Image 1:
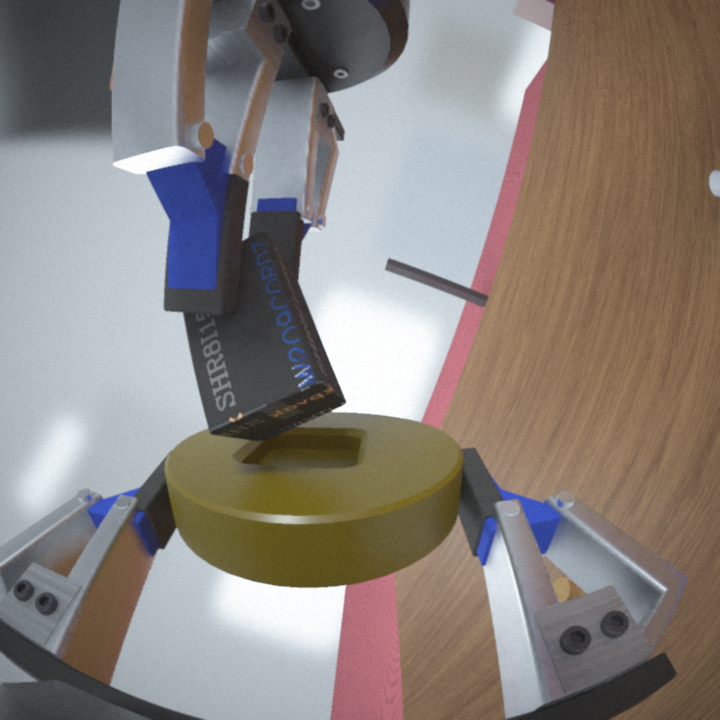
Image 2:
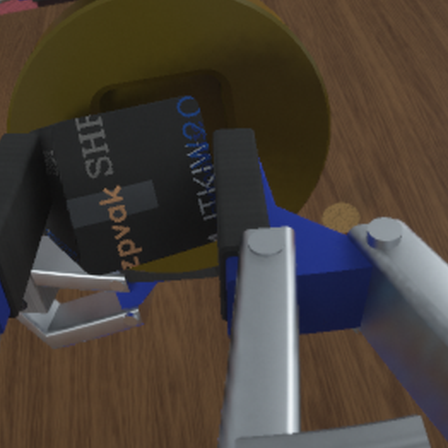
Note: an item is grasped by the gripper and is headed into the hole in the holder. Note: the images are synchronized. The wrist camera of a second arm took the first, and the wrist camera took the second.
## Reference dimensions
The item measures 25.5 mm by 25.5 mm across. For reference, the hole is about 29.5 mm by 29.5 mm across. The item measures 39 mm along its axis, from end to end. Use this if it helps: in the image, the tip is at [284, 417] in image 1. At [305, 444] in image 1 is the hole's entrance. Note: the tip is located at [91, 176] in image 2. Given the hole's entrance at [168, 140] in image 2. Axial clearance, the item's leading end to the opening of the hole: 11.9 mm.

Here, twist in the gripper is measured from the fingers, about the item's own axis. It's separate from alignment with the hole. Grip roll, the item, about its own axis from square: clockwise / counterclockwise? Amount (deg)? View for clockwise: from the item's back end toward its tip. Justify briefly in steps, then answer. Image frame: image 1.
Across its tip, its midline runs from [236, 438] to [337, 394]
Square in the fingers, that would run from [243, 439] to [333, 392]
So it's rolled about 12° counterclockwise
Answer: 12 deg counterclockwise

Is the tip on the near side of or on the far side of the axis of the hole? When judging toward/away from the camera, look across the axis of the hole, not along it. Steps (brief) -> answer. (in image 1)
Image 1: tip at [284, 417], hole at [305, 444]
Image 2: tip at [91, 176], hole at [168, 140]
Let g be the gap along the axis, d the offset away from image 1's camera, and s the offset to the right in image 1
s ≈ -4.6 mm
In image 1 it looks 5.8 mm out along the axis: 0.95 g + 0.32 d + 0.01 s = 5.8
In image 2 it looks -17.8 mm across the axis (right is positive): 0.95 d + 0.32 s = -17.8
Solving: g = 11.9 mm, d = -17.2 mm
Answer: near side

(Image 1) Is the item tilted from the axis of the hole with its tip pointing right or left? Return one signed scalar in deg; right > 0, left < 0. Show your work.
Tip at [284, 417]
30 mm back along its center line: [248, 306]
If it were straight, that would be at [280, 278]
The difference has a component of 36.9 px left
At about 4.26 px/mm, that's 36.9 / 4.26 = 8.7 mm
Its back end leans asin(8.7 / 30) = 17° that way, so its tip points right
Answer: +17

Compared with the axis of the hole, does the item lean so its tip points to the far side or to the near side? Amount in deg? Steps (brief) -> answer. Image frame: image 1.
If it were straight, the item would be seen about 76° from end-on
It's seen about 104° from end-on
Its back end leans 104 - 76 = 28° to the far side, so its tip points to the near side
Answer: 28 deg to the near side
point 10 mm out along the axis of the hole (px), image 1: [303, 408]
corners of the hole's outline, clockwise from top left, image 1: [234, 459], [270, 427], [362, 429], [354, 465]
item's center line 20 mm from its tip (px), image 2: [113, 180]
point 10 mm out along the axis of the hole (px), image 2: [170, 160]
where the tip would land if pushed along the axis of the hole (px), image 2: [95, 152]
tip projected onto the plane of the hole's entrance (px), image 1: [288, 468]

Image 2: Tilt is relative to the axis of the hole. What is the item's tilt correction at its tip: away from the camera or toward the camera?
The tip needs 29° toward the camera.

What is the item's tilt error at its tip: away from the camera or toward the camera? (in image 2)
The tip is off by 29° away from the camera.
